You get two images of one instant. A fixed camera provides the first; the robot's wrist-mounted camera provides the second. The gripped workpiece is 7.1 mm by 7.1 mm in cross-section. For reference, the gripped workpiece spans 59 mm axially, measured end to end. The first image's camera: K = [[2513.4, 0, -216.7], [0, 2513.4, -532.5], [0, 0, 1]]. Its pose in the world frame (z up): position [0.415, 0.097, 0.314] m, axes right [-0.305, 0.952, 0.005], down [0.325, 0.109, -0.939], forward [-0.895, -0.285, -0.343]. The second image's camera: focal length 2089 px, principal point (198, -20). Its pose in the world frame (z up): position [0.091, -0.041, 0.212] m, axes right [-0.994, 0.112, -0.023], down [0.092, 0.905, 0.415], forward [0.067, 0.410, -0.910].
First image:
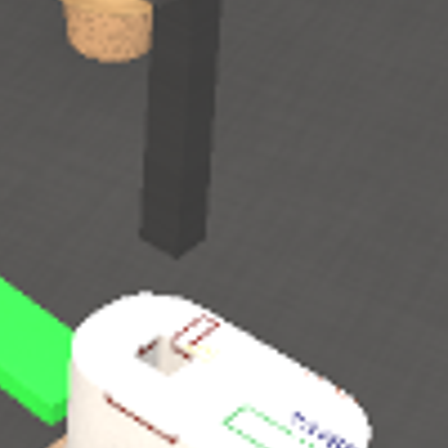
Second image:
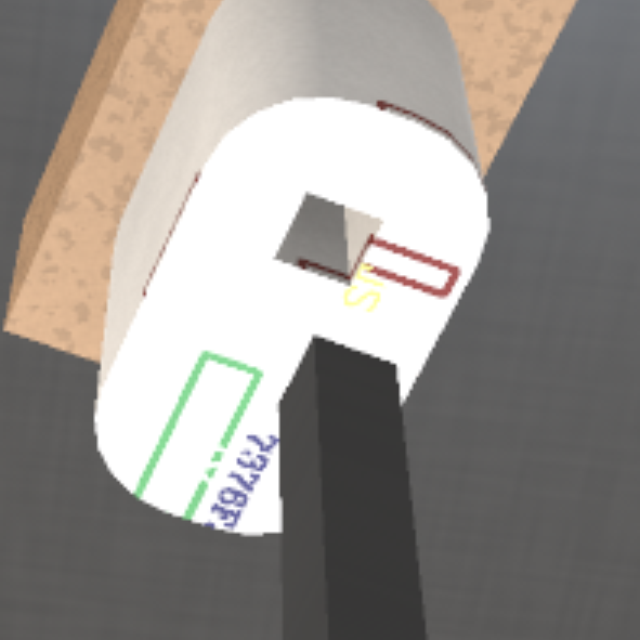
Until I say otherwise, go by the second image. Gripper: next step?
It's lined up and straight, so push it straight in.

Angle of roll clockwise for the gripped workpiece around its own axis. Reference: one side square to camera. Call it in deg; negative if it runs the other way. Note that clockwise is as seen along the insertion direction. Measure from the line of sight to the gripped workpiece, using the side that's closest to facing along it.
27
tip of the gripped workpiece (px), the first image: (172, 240)
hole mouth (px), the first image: (164, 355)
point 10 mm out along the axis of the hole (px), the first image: (168, 301)
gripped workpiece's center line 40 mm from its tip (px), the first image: (186, 11)
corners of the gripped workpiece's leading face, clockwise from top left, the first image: (139, 240), (168, 220), (205, 241), (176, 261)
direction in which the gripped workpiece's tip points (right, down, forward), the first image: [0.00, 0.94, 0.34]
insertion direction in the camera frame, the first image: [-0.01, 0.94, 0.34]
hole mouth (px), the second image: (328, 239)
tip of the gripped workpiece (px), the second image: (337, 381)
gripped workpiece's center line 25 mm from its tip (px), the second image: (350, 595)
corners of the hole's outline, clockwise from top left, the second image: (306, 191), (384, 220), (350, 286), (273, 259)
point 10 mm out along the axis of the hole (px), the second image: (332, 302)
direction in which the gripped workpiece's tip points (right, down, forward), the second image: [0.02, -0.41, 0.91]
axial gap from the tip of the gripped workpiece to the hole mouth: 21 mm
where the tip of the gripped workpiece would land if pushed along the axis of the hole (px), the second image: (328, 239)
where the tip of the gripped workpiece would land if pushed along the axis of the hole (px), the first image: (164, 355)
